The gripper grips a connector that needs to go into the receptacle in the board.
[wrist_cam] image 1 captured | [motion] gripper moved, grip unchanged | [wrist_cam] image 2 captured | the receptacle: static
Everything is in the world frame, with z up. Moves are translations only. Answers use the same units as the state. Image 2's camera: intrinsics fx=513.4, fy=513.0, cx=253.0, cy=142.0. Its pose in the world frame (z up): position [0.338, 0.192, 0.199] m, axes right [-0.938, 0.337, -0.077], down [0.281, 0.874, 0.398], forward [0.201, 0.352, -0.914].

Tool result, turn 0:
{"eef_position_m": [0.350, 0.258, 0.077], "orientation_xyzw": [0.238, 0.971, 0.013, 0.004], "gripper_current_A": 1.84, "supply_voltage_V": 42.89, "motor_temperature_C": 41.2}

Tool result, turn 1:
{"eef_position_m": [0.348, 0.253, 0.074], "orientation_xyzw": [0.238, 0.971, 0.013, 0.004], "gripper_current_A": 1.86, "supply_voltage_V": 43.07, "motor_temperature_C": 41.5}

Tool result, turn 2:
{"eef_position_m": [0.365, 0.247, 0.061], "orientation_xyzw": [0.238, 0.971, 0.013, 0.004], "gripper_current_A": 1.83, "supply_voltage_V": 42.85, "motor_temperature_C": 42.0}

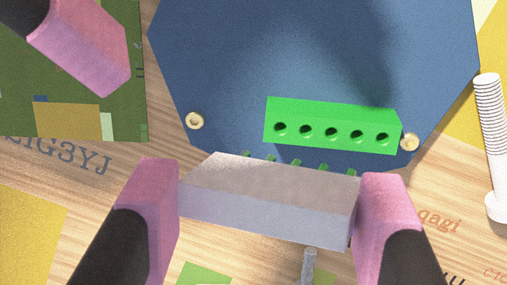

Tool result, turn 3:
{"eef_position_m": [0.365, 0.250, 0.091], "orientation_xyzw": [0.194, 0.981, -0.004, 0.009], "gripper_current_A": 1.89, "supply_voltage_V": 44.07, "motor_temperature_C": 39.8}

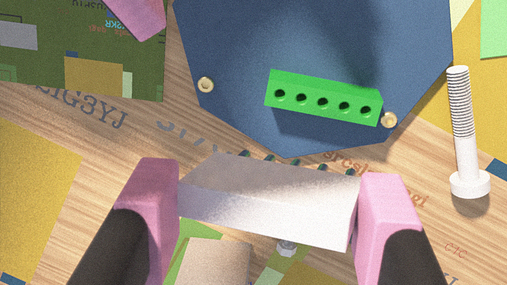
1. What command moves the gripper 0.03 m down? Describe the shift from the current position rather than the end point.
[0.000, 0.000, -0.030]
